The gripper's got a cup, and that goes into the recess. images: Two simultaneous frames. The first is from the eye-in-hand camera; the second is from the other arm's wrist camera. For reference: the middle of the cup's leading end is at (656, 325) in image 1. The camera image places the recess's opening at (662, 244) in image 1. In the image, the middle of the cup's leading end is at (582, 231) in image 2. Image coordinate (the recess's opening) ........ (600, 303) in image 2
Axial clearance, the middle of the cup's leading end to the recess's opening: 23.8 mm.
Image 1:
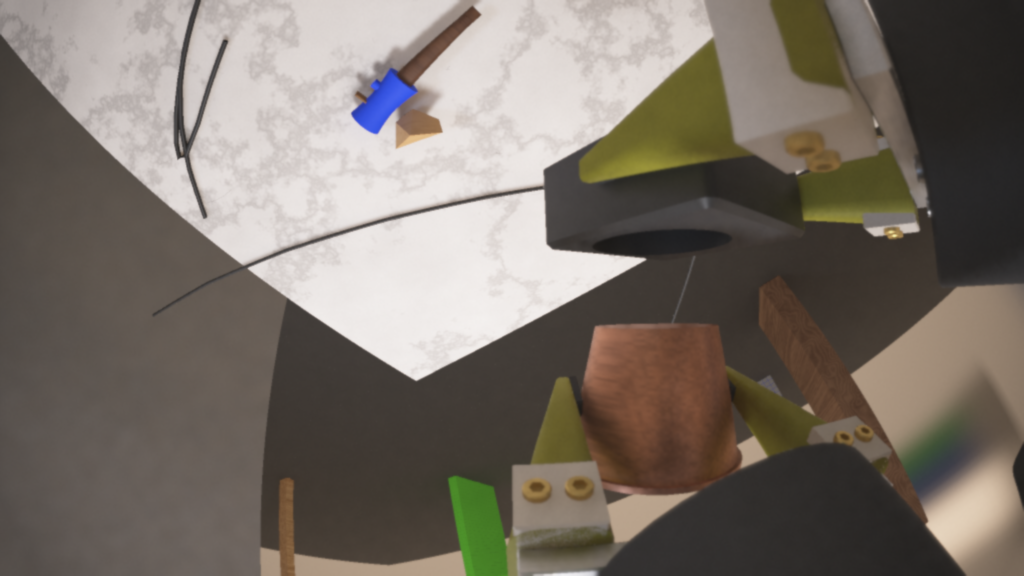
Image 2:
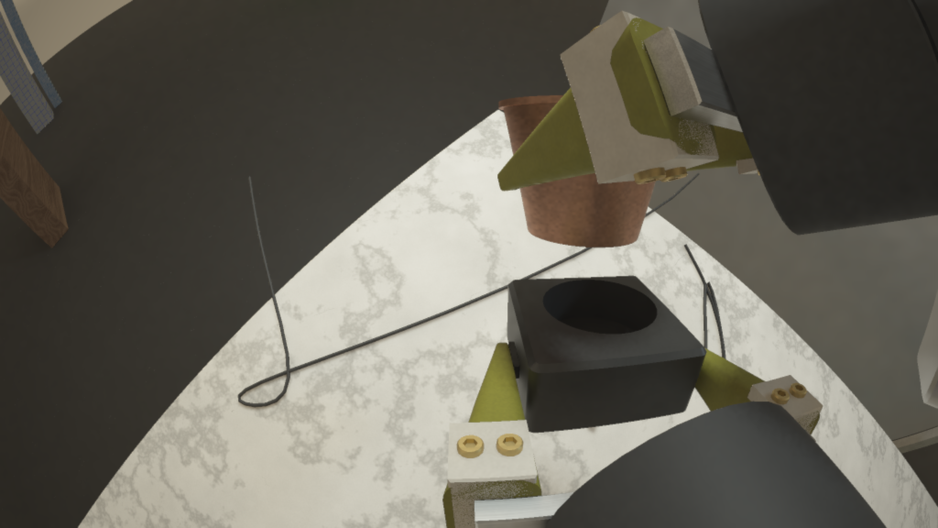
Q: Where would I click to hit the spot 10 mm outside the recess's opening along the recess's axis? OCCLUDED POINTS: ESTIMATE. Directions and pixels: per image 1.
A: (664, 278)
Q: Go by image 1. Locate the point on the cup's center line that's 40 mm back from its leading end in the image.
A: (652, 448)
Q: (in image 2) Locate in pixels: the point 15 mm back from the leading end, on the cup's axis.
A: (585, 188)
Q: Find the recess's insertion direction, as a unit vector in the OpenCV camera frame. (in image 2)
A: [0.02, 0.93, 0.37]
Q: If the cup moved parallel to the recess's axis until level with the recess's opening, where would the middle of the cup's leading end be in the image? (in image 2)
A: (577, 292)
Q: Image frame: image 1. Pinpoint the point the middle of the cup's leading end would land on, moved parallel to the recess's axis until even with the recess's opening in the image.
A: (653, 250)
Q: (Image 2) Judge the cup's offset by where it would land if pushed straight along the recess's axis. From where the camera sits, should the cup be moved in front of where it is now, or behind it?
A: in front
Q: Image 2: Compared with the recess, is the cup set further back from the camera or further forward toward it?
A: Further back
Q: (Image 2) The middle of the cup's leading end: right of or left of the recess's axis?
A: Left
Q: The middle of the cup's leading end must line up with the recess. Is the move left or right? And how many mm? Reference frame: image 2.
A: Right, 8.9 mm
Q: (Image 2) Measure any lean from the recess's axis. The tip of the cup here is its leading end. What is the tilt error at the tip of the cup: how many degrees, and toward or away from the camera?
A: 1.6° toward the camera
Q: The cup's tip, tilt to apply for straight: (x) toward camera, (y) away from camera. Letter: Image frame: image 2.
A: y
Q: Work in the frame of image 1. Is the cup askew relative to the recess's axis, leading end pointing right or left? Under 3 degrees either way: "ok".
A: ok
